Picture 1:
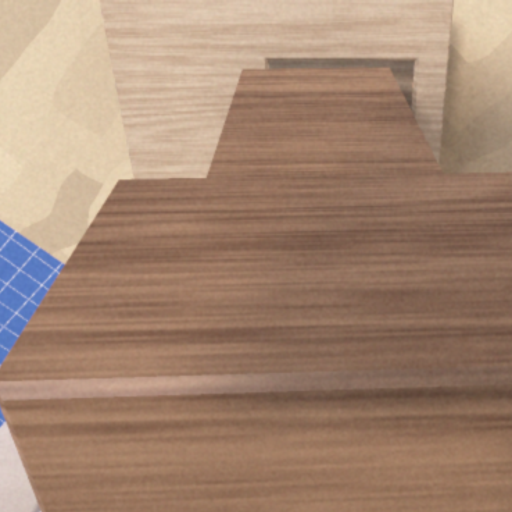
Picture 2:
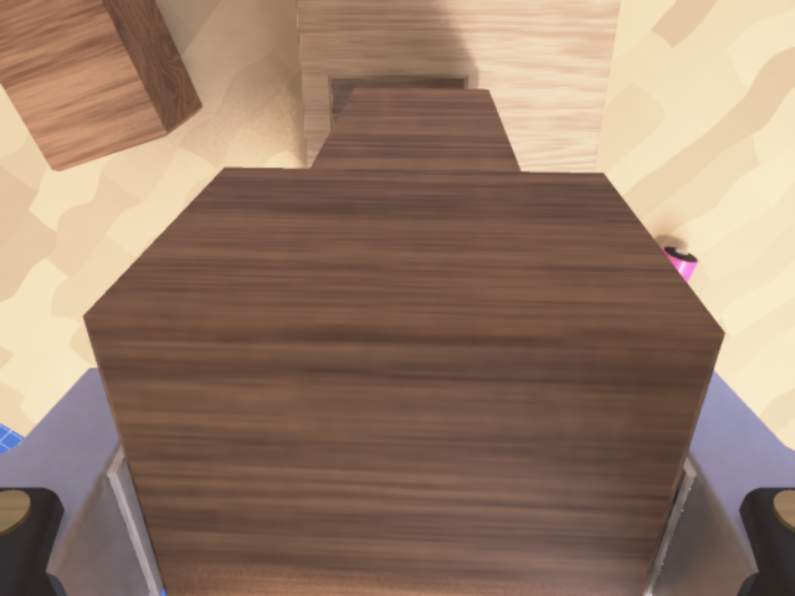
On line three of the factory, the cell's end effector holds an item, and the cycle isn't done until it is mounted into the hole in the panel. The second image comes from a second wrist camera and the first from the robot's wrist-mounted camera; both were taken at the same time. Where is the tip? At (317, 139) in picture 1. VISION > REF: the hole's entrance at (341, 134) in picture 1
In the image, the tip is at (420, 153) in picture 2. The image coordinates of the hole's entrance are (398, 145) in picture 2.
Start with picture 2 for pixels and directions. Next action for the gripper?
Swing the item's tail end 3 degrees right, pivoting on its tip. Shift the item 0.0067 m left and 0.0006 m up in the image. Then guide it straight in.

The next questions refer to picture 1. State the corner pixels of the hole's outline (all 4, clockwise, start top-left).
(268, 61), (415, 61), (406, 199), (276, 199)

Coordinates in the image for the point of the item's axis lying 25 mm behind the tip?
(319, 171)

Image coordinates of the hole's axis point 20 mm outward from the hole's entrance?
(341, 159)

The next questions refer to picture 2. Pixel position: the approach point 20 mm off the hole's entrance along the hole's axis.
(398, 163)

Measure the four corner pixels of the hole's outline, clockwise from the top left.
(331, 78), (465, 78), (458, 206), (337, 206)

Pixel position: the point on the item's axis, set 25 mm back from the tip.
(418, 180)

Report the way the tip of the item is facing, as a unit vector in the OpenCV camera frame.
[0.05, -0.49, 0.87]

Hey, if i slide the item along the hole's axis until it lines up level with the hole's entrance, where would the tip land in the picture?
(419, 147)

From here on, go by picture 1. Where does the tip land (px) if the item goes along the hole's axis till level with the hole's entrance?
(318, 132)

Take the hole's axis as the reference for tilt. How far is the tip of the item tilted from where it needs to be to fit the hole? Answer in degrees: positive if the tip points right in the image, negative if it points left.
-3°

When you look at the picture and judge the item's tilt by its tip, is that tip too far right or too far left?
The tip is too far left.
